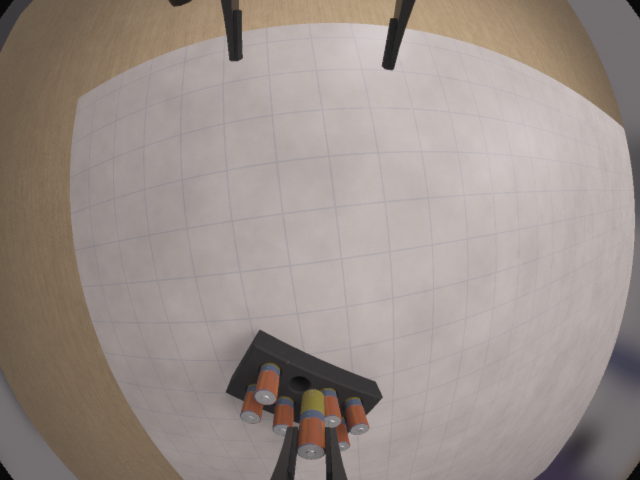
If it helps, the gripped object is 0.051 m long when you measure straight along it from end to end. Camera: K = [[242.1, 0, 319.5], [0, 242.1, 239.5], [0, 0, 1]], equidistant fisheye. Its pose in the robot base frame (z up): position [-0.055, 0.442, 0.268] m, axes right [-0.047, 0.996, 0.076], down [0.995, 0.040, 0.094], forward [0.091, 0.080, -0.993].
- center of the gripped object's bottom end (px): (313, 397)
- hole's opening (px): (299, 385)
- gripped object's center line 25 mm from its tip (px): (312, 421)
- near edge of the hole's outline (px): (298, 377)
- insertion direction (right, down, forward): [-0.08, -0.09, 0.99]
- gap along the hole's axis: 20 mm
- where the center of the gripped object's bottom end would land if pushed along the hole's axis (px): (311, 379)
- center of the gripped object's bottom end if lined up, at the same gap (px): (299, 402)
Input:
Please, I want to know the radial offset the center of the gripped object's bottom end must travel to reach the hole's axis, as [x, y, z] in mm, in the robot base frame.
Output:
[5.6, -8.9, 0.0]
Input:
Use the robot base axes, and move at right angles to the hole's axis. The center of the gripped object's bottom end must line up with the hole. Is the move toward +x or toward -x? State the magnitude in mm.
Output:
+x, 6 mm
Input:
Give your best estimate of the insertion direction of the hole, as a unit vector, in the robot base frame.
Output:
[0.00, 0.00, -1.00]
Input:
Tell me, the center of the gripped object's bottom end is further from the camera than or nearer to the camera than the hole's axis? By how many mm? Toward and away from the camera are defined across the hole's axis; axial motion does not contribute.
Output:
nearer, 5 mm
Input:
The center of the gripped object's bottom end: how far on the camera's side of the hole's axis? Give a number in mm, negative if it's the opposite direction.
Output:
5
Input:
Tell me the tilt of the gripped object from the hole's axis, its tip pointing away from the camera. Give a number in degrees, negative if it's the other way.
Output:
5
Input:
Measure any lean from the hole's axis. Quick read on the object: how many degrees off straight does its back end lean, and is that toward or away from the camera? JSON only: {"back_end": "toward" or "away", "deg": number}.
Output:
{"back_end": "toward", "deg": 5}
